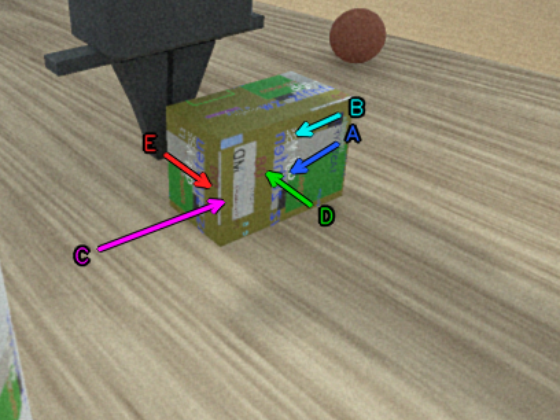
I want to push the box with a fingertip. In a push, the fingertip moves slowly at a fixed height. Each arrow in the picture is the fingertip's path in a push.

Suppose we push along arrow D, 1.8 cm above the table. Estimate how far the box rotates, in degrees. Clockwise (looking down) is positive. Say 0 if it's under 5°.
0

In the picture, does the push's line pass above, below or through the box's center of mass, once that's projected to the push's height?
Through it

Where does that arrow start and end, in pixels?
From [310, 204] to [268, 174]
